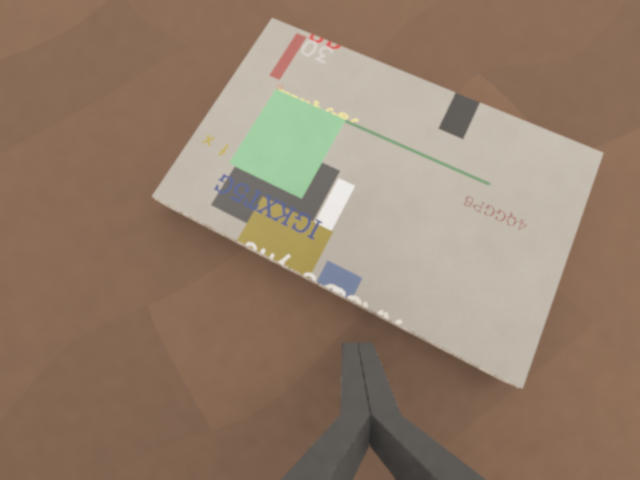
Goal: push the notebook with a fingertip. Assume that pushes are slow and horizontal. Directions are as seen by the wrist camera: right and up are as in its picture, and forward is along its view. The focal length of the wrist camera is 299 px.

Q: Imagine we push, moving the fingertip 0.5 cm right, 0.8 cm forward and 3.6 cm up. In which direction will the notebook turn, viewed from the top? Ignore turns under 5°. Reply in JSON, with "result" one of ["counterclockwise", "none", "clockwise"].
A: {"result": "none"}

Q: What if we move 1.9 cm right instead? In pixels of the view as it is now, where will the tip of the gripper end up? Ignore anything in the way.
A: [416, 355]
